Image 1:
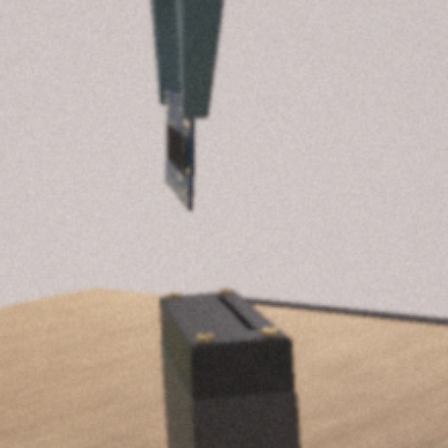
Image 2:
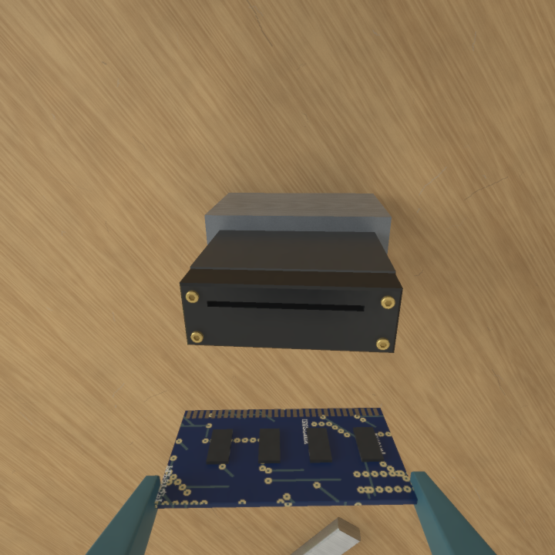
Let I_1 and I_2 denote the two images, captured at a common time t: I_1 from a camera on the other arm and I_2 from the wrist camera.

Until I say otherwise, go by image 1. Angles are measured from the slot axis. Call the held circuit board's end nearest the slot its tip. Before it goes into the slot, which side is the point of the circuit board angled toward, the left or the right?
It's angled toward the left.
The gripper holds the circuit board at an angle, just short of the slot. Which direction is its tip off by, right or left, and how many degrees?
Left, 5 degrees
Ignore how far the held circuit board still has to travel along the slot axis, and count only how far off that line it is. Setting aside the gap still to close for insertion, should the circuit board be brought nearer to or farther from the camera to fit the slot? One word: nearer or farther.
farther
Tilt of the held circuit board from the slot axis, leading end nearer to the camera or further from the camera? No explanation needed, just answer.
Further
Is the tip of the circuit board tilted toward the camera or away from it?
away
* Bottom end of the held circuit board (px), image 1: [178, 195]
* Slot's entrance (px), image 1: [234, 311]
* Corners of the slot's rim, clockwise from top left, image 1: [215, 296], [222, 296], [257, 329], [248, 330]
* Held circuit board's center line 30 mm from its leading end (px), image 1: [179, 104]
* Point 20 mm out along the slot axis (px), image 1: [230, 253]
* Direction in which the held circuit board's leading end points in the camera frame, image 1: [-0.01, 0.98, 0.18]
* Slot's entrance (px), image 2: [284, 306]
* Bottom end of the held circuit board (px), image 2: [283, 410]
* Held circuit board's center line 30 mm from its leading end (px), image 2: [285, 491]
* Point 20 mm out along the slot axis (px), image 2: [280, 332]
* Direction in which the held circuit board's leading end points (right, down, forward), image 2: [-0.01, -0.34, 0.94]
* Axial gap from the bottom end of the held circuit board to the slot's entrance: 41 mm
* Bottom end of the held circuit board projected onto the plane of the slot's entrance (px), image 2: [289, 341]
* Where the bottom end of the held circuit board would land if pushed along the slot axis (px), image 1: [186, 317]
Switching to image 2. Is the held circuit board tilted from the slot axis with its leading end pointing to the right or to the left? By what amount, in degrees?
Left, 5°
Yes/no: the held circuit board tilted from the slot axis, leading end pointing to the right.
No
